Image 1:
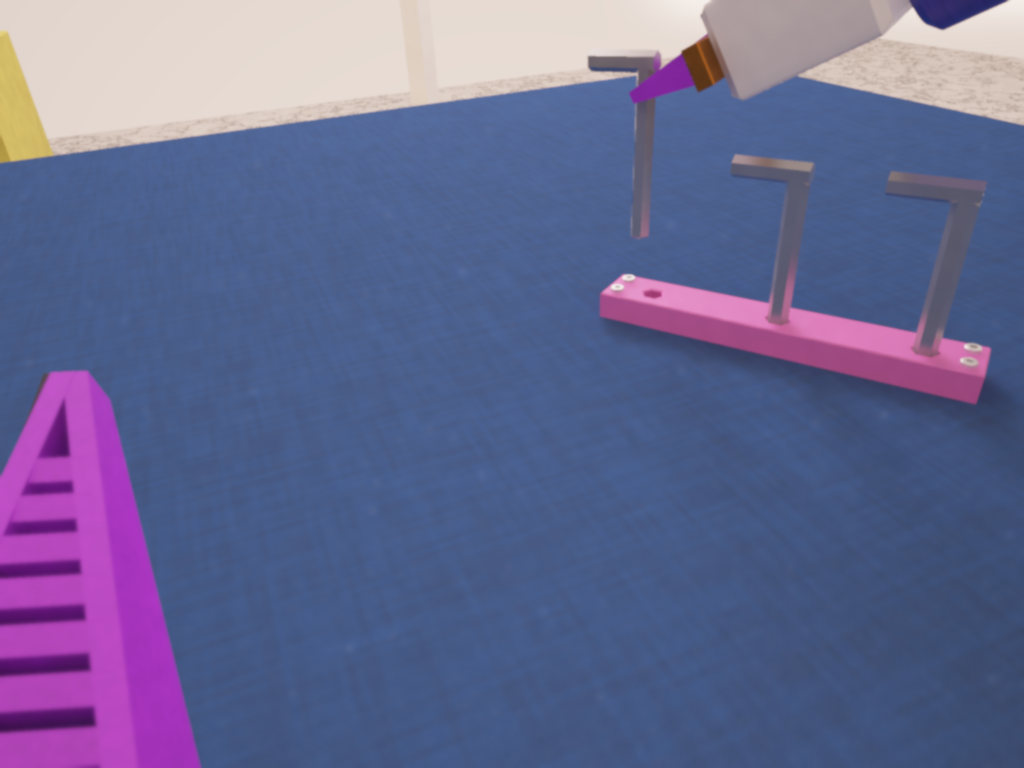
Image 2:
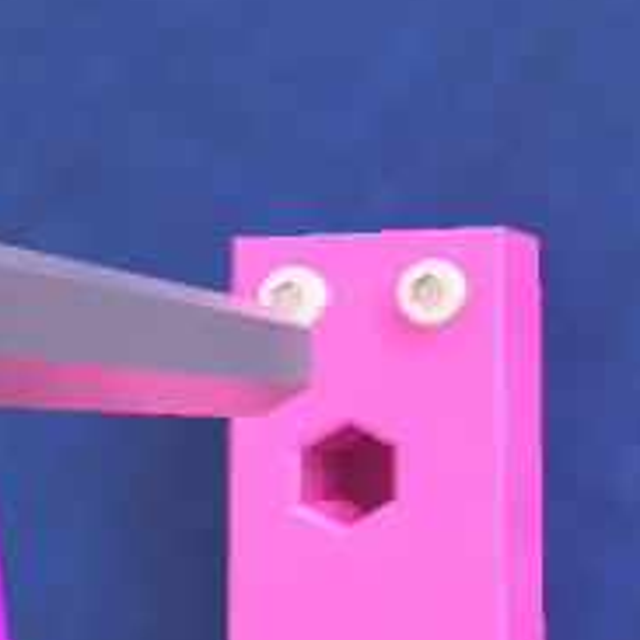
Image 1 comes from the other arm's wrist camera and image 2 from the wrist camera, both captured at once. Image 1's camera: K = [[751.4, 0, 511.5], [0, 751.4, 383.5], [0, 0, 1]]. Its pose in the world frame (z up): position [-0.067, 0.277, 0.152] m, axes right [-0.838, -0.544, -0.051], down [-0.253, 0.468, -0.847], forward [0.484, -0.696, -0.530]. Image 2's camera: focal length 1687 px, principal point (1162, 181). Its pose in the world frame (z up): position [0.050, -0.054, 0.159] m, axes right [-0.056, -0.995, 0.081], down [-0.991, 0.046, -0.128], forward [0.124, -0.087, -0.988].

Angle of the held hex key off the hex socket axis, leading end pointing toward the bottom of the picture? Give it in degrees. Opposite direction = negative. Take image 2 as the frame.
2
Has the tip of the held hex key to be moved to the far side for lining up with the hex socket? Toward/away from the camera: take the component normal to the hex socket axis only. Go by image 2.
yes
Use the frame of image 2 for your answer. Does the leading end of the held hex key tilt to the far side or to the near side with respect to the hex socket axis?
far side
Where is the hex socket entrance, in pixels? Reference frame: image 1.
(653, 293)
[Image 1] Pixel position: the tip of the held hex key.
(639, 236)
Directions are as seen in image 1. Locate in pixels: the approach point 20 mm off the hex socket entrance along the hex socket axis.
(655, 249)
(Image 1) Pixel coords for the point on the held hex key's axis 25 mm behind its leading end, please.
(642, 175)
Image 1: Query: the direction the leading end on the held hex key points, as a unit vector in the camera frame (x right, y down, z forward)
[0.04, 0.88, 0.47]
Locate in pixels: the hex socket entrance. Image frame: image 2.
(344, 476)
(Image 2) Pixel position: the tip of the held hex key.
(261, 360)
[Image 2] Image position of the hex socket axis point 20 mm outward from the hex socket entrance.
(232, 488)
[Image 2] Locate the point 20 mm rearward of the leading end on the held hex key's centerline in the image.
(134, 342)
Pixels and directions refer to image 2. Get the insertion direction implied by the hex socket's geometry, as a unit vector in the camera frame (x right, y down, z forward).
[-0.08, 0.13, 0.99]
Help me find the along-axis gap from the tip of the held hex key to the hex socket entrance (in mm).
23.2
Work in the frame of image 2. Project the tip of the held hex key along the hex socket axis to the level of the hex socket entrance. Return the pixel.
(385, 366)
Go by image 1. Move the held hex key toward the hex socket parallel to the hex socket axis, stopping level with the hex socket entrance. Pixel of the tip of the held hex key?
(637, 286)
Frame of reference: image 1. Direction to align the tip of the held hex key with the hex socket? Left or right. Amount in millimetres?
6.9 mm right
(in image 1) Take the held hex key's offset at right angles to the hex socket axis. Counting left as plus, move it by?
-6.9 mm
